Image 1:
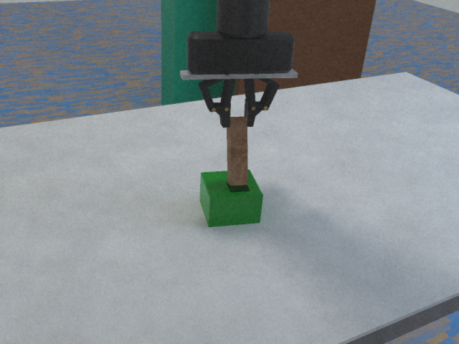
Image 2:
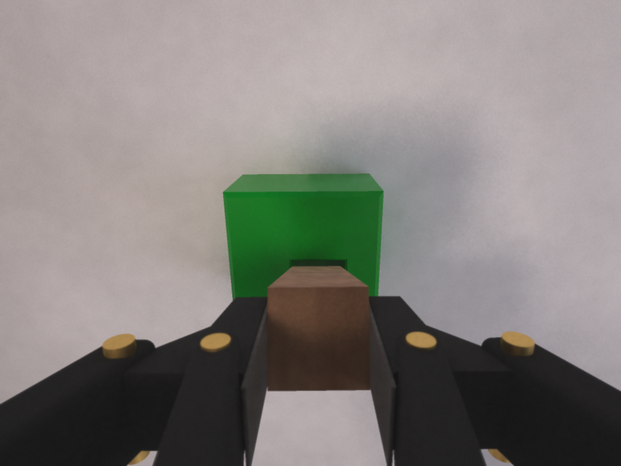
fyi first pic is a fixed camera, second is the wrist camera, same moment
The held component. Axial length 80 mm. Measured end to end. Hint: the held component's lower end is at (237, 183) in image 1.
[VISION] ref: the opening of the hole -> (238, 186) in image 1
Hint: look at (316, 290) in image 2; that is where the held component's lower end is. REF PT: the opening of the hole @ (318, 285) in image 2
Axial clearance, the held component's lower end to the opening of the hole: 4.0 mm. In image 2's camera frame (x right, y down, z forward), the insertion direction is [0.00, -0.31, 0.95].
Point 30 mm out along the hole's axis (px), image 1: (239, 164)
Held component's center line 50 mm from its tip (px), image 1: (237, 142)
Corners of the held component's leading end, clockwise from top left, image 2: (292, 266), (340, 266), (340, 314), (292, 314)
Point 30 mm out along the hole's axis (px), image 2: (318, 325)
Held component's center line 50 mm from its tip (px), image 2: (317, 311)
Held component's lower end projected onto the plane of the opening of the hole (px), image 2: (316, 285)
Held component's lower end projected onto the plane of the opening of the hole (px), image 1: (237, 186)

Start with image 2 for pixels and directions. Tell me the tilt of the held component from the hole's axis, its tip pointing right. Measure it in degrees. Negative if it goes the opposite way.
0

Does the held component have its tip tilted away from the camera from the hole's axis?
Yes

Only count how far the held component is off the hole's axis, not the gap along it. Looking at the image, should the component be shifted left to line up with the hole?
No
